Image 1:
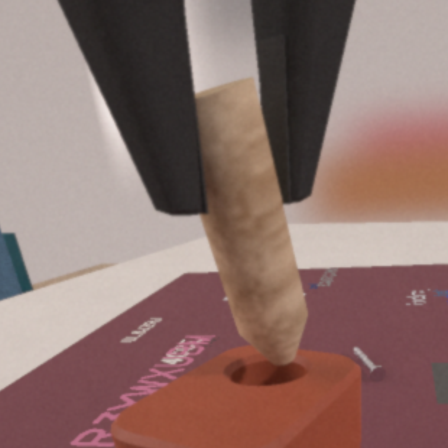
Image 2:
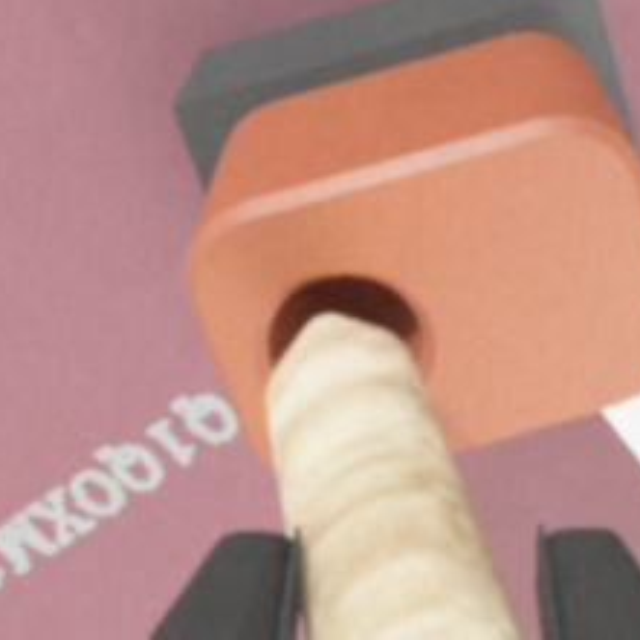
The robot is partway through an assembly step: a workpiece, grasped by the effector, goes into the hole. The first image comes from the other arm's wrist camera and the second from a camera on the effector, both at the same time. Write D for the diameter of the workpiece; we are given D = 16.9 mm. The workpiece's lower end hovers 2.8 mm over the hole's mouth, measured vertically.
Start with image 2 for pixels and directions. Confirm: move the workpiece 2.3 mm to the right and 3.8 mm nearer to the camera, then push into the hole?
No. That move goes the wrong way. Tilt the workpiece's rear end 13.1 degrees to the left, pivoting on its leading end. Shift the workpiece 2.3 mm to the right and 3.8 mm further from the camera. Then push it straight in.
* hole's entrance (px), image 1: [267, 368]
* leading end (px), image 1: [283, 358]
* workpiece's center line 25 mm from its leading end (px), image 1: [255, 258]
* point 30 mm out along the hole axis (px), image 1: [255, 240]
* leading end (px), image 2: [326, 336]
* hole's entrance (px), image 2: [344, 351]
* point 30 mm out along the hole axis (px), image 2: [331, 547]
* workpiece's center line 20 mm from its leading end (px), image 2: [360, 454]
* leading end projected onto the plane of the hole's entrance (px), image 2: [328, 323]
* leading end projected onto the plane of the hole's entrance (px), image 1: [284, 369]

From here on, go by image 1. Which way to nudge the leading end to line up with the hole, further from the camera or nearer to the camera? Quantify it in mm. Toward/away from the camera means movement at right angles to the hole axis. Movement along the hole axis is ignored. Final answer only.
1.7 mm further

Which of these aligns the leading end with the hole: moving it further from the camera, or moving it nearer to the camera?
further
